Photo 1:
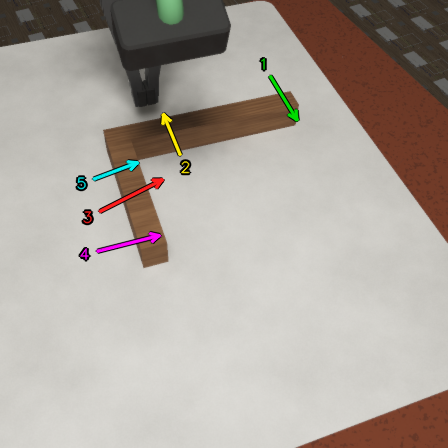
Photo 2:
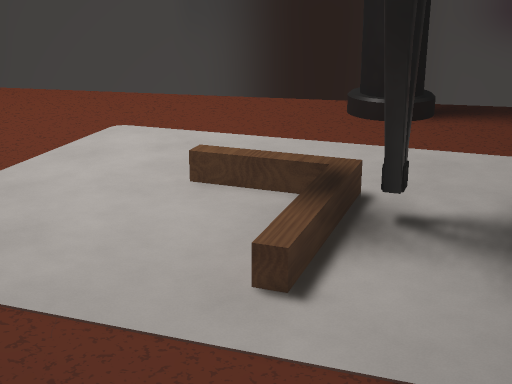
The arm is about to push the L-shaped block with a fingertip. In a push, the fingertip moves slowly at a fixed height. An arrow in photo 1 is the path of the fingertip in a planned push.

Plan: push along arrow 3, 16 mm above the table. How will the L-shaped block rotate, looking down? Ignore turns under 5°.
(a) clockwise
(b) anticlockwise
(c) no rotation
b
